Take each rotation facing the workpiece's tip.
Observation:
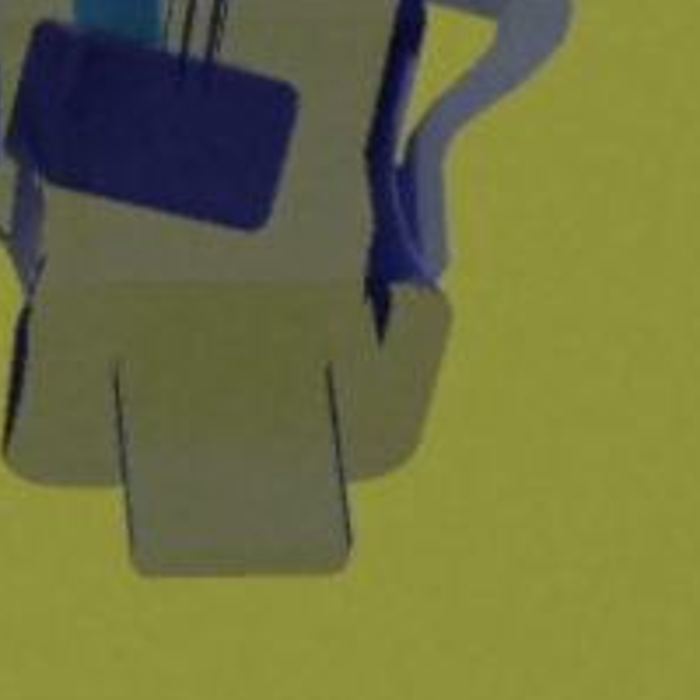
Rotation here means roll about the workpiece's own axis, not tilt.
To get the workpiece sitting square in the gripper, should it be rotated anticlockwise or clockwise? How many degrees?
Clockwise, 18°
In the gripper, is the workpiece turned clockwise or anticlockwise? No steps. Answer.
Anticlockwise
